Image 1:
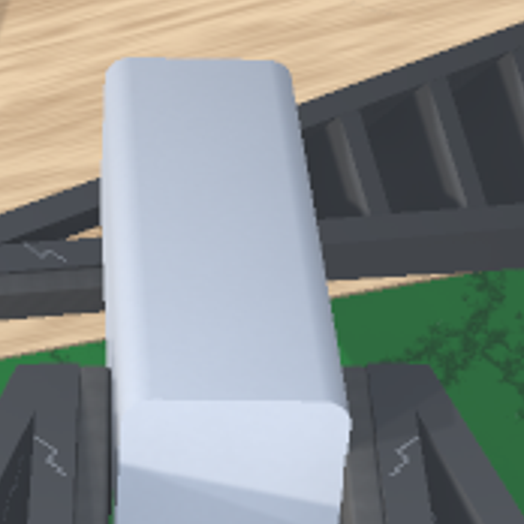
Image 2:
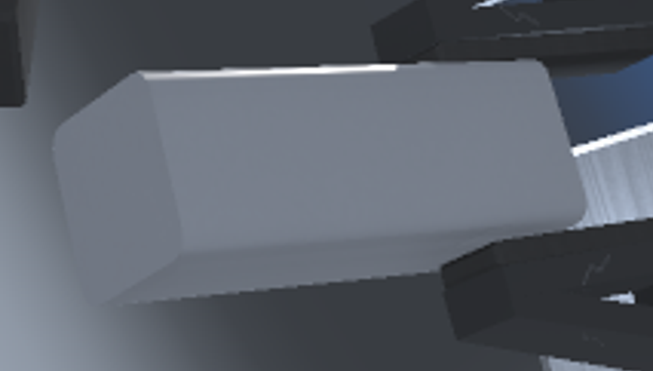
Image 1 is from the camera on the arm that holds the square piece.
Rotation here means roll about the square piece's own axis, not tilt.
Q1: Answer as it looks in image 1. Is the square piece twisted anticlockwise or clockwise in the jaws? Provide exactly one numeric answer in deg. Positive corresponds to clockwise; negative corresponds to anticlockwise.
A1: 3
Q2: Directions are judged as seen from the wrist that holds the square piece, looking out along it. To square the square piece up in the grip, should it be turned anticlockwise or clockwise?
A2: anticlockwise
